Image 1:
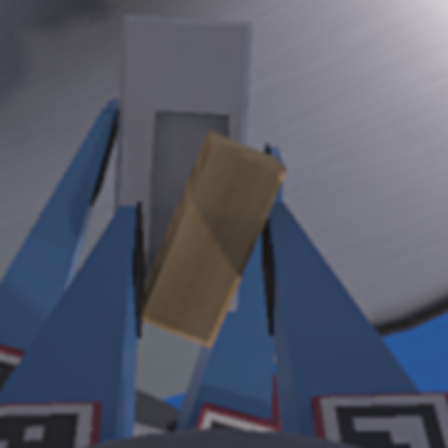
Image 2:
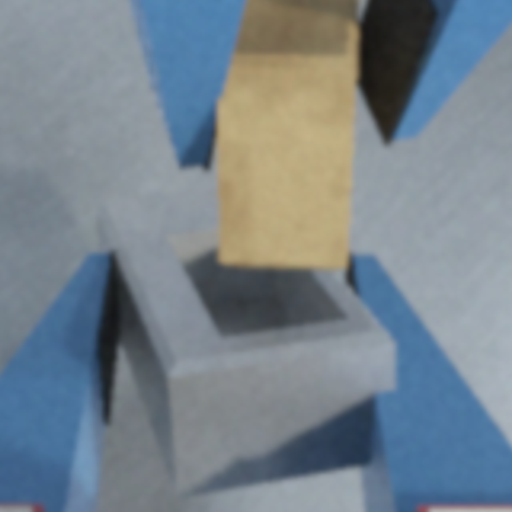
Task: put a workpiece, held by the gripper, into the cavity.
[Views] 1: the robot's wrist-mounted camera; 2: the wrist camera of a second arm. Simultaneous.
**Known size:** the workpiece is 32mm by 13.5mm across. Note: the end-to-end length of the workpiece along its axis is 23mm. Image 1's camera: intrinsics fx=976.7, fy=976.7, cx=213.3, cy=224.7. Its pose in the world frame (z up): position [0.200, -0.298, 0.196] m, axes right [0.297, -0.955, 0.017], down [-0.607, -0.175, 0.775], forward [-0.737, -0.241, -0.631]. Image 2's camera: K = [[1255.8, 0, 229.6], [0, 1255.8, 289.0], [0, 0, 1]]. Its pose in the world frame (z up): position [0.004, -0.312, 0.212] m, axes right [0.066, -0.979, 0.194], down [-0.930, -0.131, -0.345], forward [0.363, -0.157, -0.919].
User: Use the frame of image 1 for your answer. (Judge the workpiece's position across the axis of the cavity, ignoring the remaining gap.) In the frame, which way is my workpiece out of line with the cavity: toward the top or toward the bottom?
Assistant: bottom
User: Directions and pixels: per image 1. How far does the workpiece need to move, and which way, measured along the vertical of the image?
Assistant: 5 mm toward the top
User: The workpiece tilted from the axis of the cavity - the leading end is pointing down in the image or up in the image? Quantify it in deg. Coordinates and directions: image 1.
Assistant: up, 6°
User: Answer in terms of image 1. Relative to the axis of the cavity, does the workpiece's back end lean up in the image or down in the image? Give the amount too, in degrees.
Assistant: down, 6°
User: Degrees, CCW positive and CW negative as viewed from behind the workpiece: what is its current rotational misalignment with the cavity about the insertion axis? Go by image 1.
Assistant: -19°
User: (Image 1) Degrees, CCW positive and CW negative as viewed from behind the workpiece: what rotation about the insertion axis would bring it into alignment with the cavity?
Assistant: 19°
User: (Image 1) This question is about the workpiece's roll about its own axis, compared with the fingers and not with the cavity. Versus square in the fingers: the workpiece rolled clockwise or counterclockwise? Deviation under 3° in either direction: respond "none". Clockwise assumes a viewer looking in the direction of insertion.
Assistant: clockwise
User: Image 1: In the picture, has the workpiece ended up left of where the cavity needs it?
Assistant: No
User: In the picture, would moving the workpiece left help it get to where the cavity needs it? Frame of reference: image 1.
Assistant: Yes
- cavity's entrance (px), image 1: (187, 198)
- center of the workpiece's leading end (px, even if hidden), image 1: (209, 223)
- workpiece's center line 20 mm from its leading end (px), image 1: (210, 242)
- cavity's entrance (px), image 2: (249, 273)
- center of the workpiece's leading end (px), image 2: (292, 208)
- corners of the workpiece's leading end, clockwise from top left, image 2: (253, 156), (345, 159), (338, 270), (228, 266)
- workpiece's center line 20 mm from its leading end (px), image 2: (295, 41)
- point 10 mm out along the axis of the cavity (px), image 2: (245, 195)
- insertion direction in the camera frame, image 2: [0.05, 0.92, 0.40]
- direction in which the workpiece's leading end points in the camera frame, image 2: [0.01, 0.88, 0.48]
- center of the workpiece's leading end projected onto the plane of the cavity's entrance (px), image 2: (294, 281)
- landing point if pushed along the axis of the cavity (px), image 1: (209, 221)
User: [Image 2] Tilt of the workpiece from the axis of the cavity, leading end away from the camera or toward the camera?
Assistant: away
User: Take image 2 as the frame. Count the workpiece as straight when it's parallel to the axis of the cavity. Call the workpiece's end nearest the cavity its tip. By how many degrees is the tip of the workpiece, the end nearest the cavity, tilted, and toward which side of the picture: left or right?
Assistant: 3° to the left
